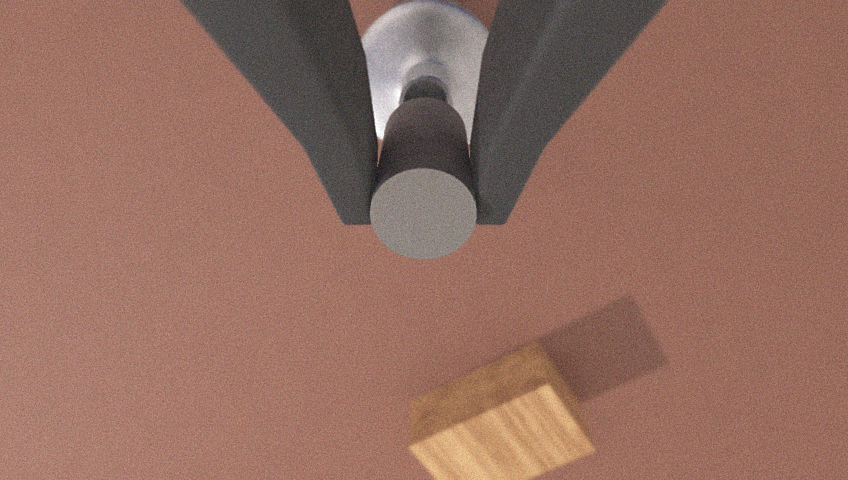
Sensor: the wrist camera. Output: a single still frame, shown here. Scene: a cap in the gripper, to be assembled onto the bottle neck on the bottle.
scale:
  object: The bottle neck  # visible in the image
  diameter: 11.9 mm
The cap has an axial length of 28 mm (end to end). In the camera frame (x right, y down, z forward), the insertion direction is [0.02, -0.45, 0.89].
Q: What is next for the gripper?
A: Tilt the cap's tail end 8° toward the top of the picture, pivoting on its leading end. Move the cap 1.9 mm toward the top of the picture. Then push it straight on.
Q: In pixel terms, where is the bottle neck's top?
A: (425, 103)
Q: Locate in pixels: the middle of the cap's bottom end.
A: (425, 136)
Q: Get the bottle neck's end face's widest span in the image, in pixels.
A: 55
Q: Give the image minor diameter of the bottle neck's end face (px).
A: 54
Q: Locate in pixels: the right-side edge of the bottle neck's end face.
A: (452, 103)
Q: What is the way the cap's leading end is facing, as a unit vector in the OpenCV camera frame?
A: [0.01, -0.57, 0.82]
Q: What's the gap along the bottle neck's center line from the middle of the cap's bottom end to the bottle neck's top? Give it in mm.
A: Hard to tell from nearly end-on: about 15 to 28 mm. A look from the side would settle it.
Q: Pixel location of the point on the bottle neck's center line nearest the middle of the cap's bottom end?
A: (423, 126)
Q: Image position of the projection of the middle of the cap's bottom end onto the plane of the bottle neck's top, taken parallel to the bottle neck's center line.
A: (427, 112)
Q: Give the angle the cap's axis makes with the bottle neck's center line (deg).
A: 8
